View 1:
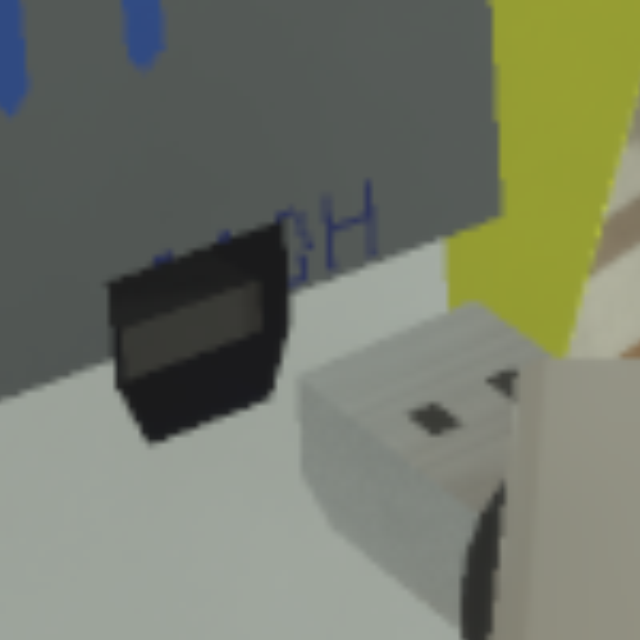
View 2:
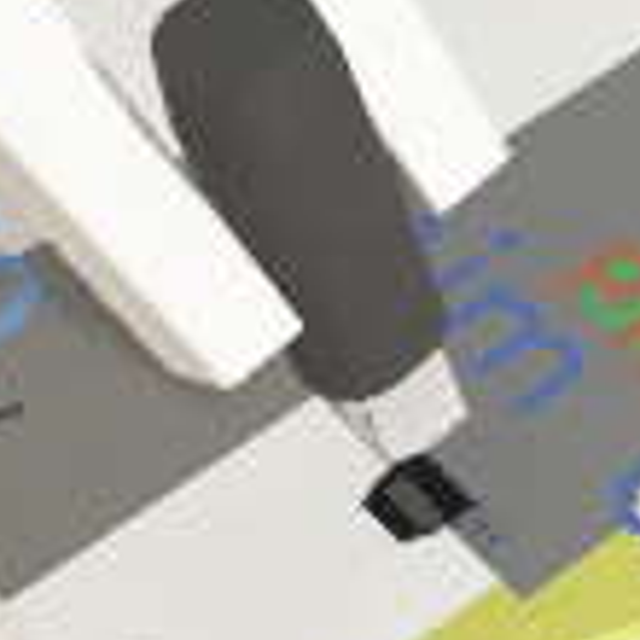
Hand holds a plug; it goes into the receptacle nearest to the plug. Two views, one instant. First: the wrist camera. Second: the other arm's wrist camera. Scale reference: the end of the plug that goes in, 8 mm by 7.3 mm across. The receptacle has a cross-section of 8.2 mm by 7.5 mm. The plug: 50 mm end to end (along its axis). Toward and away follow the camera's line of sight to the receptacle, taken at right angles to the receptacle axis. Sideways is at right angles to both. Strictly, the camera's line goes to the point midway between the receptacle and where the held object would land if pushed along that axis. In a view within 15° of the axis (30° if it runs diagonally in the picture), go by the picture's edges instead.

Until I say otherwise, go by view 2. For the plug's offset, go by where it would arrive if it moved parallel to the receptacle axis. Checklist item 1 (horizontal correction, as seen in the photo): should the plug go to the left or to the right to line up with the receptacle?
Left
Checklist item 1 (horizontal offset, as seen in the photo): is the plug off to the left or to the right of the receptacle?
Right
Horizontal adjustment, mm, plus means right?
-1.0 mm
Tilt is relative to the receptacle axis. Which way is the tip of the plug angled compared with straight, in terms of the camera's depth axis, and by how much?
Away from the camera, 2°
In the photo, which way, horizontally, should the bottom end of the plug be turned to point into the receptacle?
Left
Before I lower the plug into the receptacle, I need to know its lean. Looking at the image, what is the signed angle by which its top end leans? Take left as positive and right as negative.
6°
